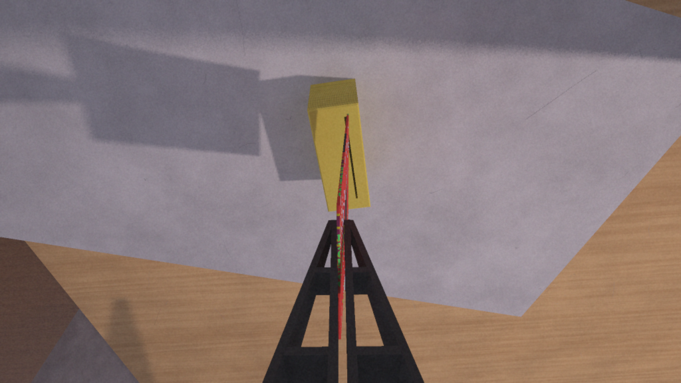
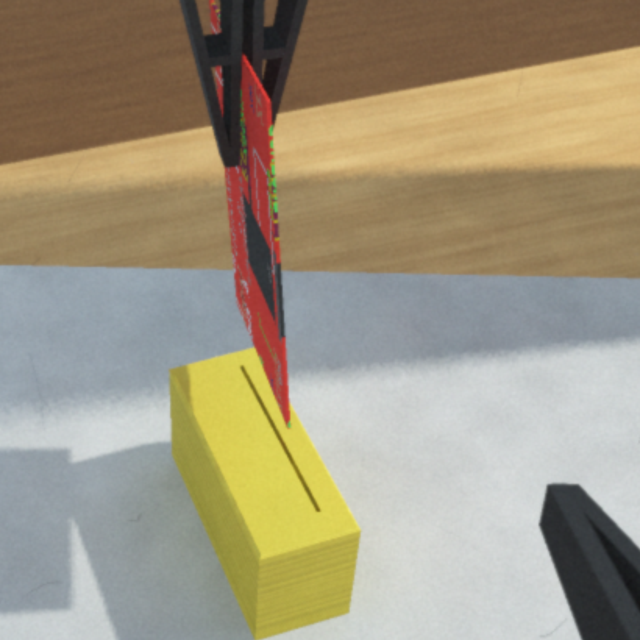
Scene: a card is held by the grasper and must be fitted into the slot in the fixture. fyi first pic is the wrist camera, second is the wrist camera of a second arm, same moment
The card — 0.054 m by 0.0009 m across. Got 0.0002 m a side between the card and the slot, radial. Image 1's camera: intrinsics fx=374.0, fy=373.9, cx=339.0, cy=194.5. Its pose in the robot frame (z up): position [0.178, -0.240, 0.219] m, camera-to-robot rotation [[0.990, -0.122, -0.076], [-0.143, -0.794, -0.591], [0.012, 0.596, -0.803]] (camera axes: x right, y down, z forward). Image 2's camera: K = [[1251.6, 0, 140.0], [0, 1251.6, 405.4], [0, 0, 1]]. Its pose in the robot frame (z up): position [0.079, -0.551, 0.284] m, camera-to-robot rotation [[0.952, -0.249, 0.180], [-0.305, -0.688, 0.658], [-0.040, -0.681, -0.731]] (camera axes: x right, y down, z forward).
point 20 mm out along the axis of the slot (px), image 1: (352, 180)
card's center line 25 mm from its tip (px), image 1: (346, 188)
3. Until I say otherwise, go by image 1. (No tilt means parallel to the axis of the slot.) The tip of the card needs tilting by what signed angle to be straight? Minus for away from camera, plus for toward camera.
+8°
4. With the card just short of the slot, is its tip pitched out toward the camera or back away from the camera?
Back away from the camera
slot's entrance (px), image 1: (351, 160)
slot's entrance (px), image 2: (278, 434)
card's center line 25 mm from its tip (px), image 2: (255, 282)
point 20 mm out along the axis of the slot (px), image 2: (281, 381)
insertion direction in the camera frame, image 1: [-0.01, -0.60, 0.80]
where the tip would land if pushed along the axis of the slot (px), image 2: (259, 412)
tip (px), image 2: (262, 362)
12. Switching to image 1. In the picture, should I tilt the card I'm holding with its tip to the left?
Yes
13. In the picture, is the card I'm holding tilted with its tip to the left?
No
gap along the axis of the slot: 18.9 mm
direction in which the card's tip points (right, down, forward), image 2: [0.12, 0.76, 0.64]
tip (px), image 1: (347, 165)
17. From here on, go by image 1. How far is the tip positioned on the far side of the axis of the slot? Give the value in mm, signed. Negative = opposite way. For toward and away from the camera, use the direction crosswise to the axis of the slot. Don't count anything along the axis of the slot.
-9.0
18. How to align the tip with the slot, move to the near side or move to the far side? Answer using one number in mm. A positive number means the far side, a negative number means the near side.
9.0
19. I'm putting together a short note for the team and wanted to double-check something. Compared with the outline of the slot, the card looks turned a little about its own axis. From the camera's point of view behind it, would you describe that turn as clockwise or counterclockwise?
Clockwise
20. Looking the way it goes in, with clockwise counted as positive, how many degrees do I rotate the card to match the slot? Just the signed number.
-7
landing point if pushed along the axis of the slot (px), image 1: (346, 147)
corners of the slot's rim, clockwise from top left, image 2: (240, 368), (244, 367), (319, 507), (315, 509)
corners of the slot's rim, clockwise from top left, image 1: (344, 118), (346, 118), (357, 197), (355, 197)
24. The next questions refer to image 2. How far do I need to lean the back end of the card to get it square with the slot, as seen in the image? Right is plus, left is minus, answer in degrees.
6°
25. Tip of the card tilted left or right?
Right
